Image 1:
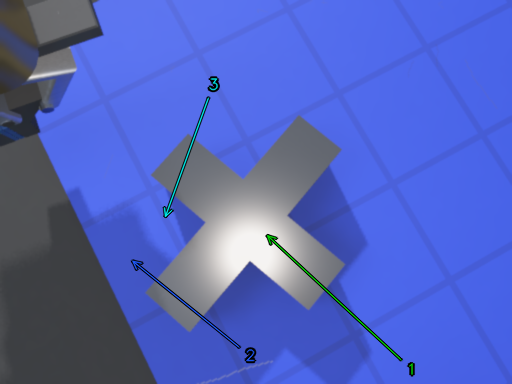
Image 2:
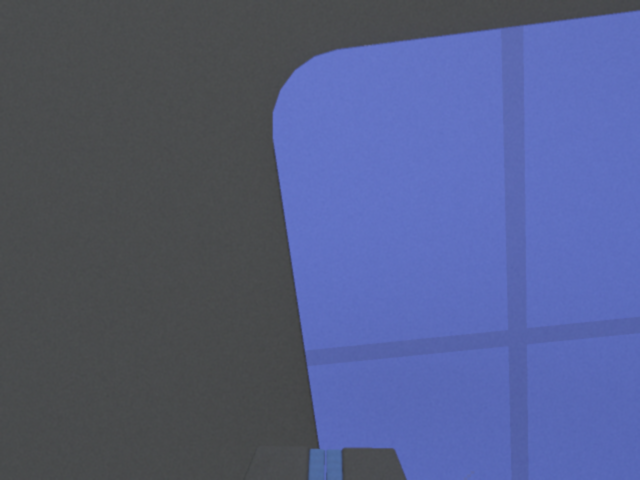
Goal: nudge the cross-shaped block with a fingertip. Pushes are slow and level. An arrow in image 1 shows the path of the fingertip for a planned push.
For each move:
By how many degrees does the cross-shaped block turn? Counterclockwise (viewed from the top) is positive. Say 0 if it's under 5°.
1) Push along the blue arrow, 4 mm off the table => -46
